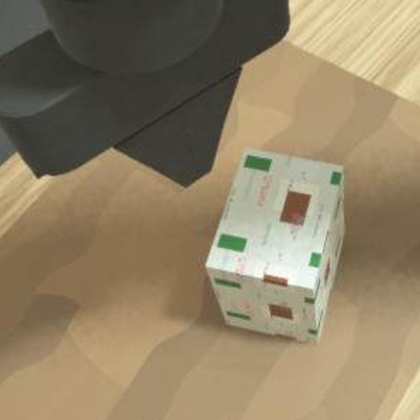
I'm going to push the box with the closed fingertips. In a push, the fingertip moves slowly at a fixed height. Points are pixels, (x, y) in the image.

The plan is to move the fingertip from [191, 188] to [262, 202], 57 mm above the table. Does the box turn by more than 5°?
Yes
